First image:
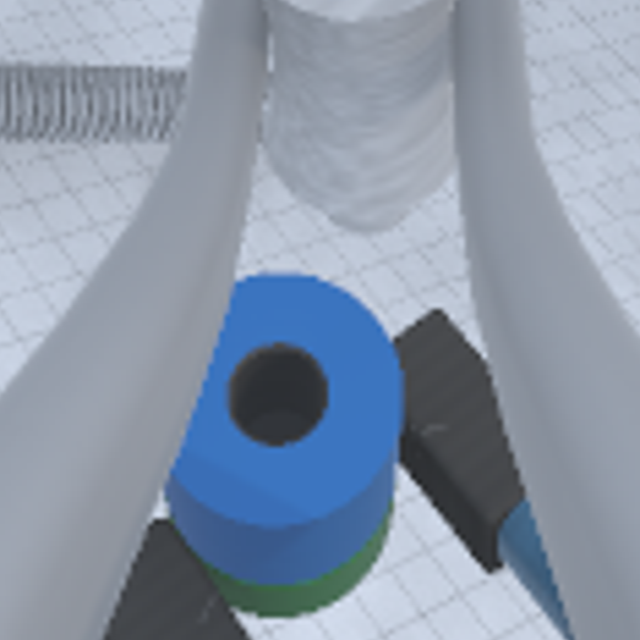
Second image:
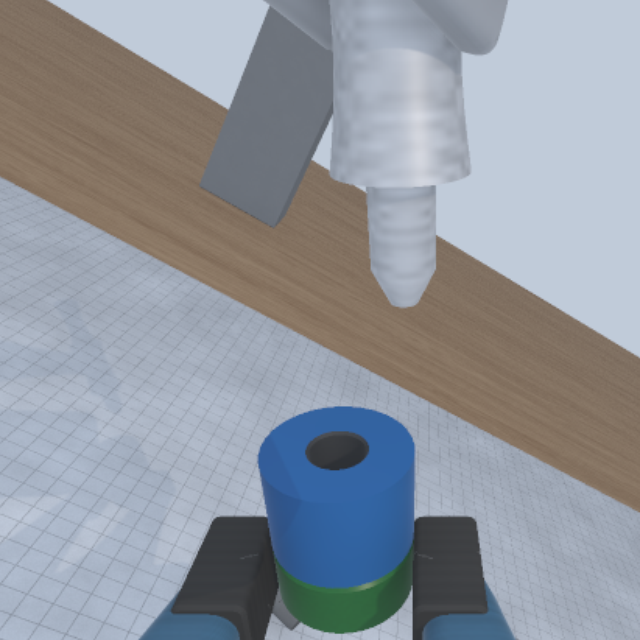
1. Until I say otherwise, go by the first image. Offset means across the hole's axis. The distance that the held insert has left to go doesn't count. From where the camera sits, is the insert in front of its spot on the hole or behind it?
behind
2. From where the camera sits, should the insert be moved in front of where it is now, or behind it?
in front
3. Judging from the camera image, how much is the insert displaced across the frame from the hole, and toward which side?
6 mm toward the right
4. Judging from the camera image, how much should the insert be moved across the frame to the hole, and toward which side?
6 mm toward the left
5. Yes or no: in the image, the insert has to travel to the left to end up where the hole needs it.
Yes
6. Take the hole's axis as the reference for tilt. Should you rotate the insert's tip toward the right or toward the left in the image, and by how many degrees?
Toward the left, 2°
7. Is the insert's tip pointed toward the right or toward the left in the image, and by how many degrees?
Toward the right, 2°
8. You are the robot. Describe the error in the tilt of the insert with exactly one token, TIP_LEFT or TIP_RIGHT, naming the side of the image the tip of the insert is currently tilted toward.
TIP_RIGHT
